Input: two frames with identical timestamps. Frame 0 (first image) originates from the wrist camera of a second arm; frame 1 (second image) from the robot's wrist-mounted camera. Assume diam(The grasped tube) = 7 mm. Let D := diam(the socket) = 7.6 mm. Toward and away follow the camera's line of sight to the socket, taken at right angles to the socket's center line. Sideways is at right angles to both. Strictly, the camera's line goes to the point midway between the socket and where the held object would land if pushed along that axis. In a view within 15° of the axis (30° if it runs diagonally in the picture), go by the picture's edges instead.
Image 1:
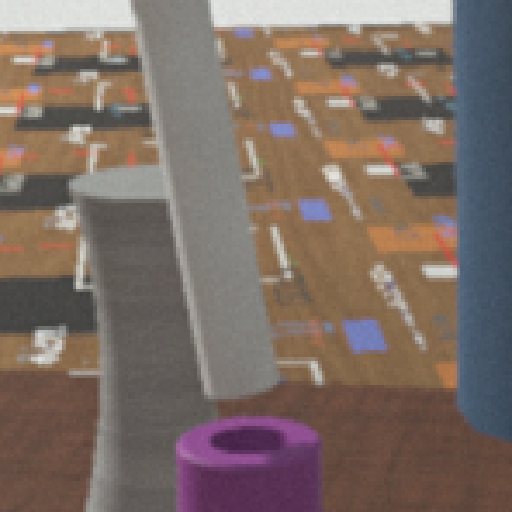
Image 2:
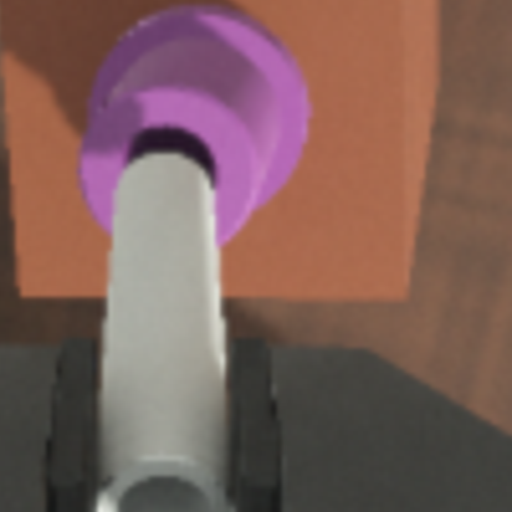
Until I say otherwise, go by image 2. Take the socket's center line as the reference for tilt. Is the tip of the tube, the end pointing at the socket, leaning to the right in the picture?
No

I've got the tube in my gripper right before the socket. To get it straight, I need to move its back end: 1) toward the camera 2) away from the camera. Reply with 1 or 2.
2

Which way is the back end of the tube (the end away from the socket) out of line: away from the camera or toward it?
Toward it
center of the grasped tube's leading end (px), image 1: [242, 385]
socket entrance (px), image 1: [249, 439]
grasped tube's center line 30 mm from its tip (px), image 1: [183, 75]
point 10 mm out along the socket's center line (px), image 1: [247, 338]
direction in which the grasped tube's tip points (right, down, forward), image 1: [0.16, 0.96, 0.23]
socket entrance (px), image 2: [167, 173]
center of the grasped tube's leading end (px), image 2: [163, 199]
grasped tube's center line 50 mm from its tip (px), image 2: [163, 492]
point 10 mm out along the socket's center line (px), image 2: [145, 213]
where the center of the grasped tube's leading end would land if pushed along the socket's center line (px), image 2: [174, 178]
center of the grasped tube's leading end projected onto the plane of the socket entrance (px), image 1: [243, 438]

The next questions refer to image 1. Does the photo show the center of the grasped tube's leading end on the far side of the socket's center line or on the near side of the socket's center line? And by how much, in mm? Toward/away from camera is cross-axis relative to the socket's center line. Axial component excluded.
far side, 0.4 mm
